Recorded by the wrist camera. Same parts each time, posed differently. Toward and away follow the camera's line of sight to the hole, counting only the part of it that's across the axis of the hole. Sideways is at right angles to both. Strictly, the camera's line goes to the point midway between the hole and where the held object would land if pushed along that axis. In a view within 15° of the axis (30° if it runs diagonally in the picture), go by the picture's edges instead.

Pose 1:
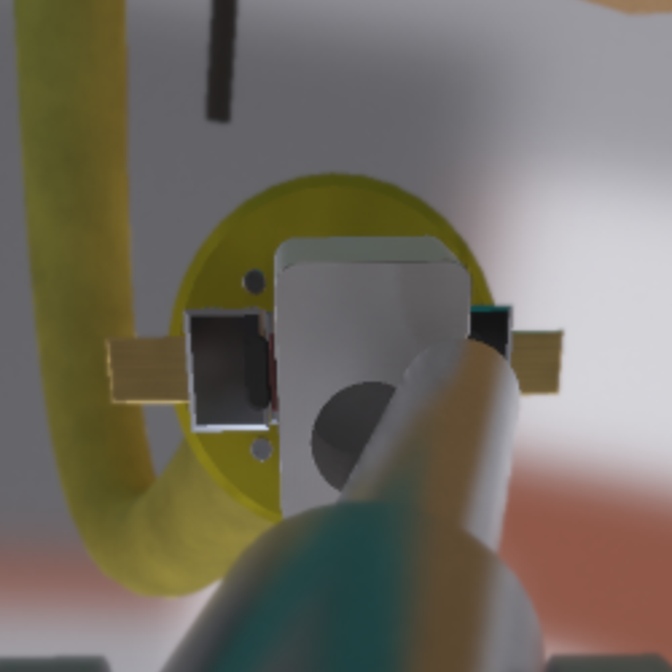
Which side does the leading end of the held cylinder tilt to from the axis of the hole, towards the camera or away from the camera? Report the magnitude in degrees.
6 degrees away
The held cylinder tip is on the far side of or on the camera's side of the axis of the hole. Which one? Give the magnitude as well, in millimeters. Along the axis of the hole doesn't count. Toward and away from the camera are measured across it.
1.5 mm to the camera's side
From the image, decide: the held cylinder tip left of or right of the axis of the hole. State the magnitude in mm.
12.8 mm right
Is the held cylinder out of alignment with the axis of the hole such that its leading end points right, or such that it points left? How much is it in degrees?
13 degrees right

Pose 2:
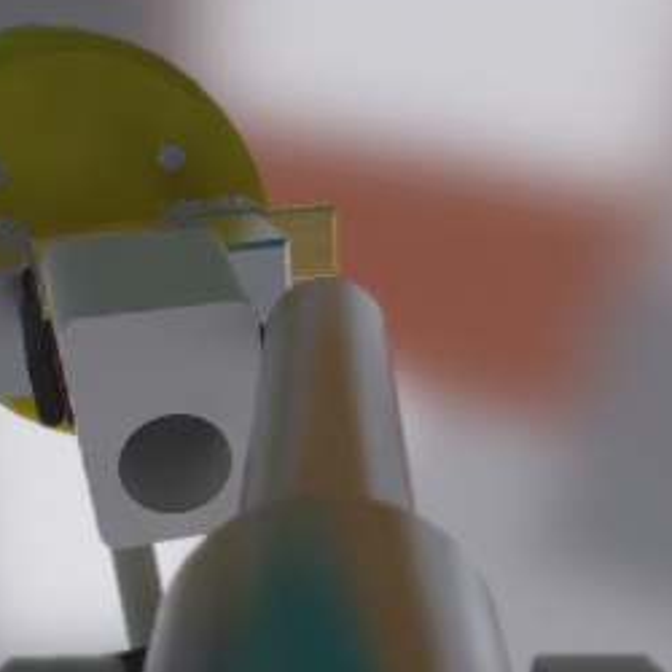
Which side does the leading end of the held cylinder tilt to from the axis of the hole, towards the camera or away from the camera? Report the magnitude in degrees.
16 degrees away
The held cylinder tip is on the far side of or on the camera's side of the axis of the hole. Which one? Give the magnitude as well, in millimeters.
9.8 mm to the camera's side
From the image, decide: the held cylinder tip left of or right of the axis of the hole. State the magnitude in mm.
24.5 mm right
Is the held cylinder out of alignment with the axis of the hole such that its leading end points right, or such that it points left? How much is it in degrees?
12 degrees right

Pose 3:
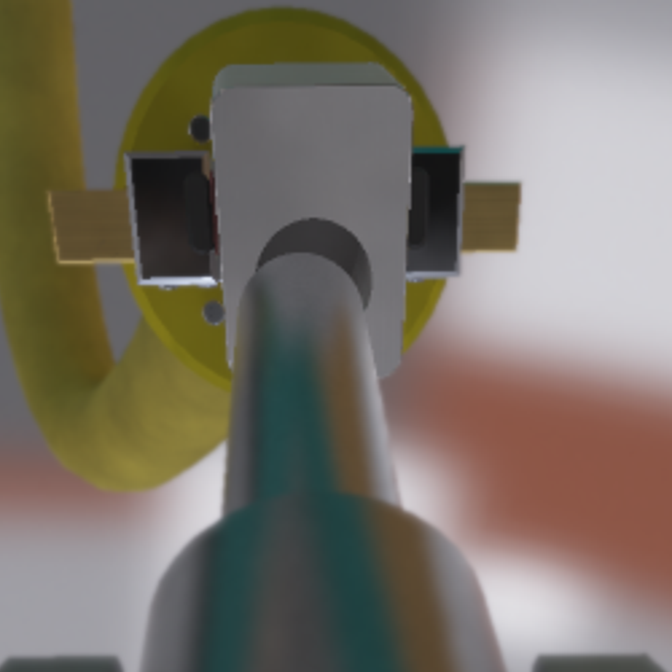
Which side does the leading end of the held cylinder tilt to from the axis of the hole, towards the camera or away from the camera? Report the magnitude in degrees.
1 degree towards
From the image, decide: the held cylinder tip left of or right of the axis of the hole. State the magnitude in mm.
2.4 mm left
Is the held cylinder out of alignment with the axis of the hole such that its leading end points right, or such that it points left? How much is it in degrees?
2 degrees right

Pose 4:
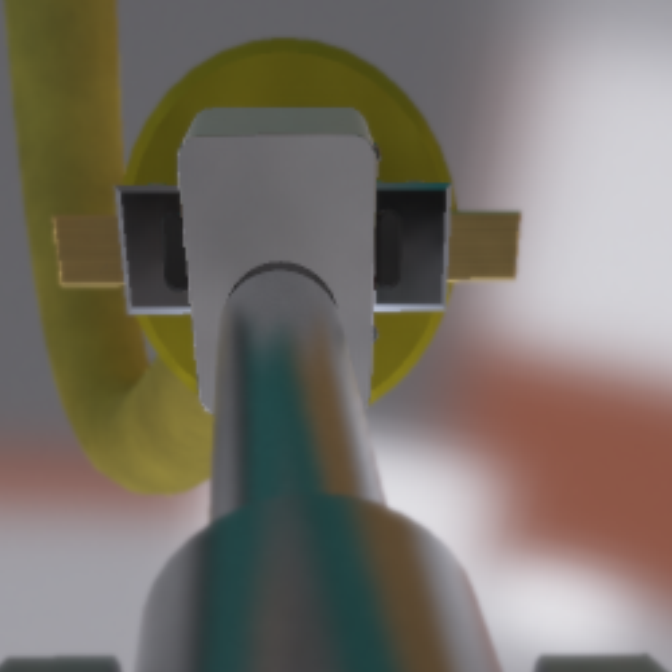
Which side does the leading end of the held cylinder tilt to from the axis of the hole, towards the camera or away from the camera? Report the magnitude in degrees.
0 degrees
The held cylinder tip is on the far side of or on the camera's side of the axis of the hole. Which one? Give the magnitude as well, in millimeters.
2.7 mm to the camera's side
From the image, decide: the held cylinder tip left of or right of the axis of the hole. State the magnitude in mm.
0.2 mm left
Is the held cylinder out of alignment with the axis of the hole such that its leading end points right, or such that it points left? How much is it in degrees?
3 degrees left

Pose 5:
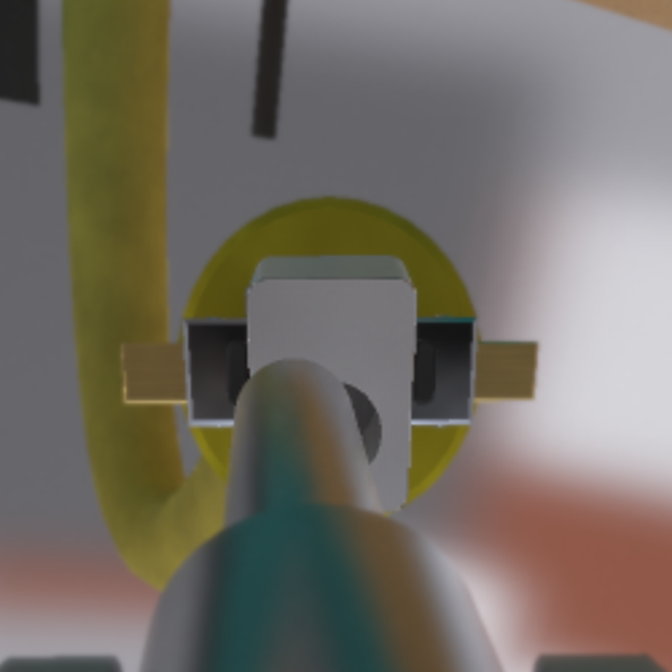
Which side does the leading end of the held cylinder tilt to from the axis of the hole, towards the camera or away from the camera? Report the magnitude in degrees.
2 degrees away
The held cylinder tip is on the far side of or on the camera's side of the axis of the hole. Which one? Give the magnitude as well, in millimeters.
8.4 mm to the camera's side
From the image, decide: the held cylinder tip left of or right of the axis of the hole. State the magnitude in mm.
5.4 mm left
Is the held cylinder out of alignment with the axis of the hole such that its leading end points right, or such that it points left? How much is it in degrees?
3 degrees left

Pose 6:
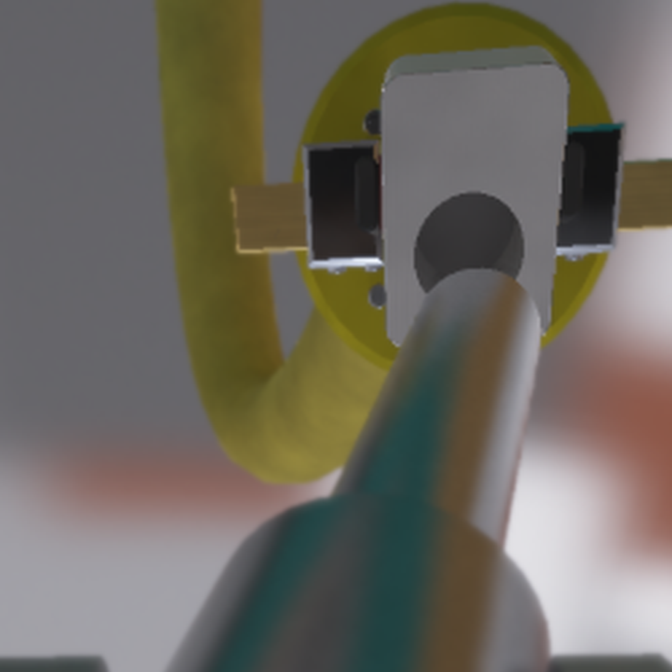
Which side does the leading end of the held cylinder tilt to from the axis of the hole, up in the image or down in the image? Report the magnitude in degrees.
1 degree up
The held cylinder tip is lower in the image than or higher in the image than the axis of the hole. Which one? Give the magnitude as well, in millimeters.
1.6 mm lower
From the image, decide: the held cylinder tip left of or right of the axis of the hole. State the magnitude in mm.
0.2 mm right
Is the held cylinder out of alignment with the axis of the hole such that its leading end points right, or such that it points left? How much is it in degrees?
8 degrees right

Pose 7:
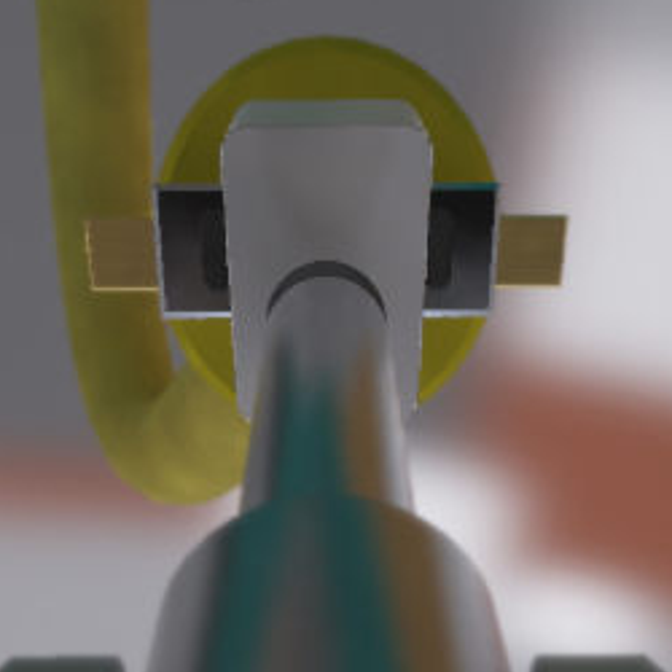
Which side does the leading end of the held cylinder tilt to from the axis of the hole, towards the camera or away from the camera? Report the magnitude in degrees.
0 degrees
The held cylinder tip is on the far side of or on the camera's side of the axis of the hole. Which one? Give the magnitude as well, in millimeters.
0.0 mm
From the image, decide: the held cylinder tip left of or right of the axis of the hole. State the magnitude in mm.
0.0 mm
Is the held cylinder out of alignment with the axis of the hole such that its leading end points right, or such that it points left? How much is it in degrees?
0 degrees
